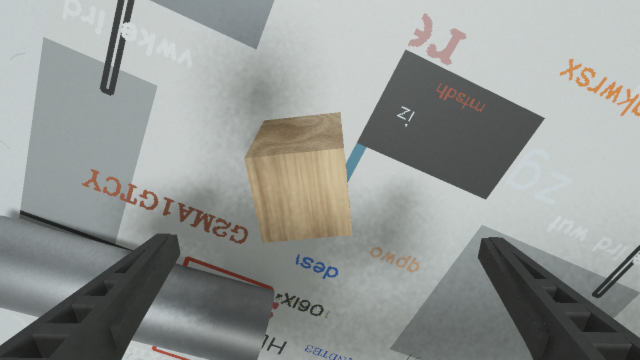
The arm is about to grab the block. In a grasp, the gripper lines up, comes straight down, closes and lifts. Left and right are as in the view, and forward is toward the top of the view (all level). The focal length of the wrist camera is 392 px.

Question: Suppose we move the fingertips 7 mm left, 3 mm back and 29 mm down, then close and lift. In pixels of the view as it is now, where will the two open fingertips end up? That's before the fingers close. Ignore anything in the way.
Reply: (189, 204) and (430, 207)

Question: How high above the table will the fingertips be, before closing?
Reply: 50 mm

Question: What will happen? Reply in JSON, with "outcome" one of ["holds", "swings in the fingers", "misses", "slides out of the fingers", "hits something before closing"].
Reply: {"outcome": "misses"}

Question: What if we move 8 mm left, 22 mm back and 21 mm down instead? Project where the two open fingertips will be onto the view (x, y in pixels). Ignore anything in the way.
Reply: (186, 259) and (425, 262)

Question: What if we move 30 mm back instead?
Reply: (193, 320) and (462, 324)
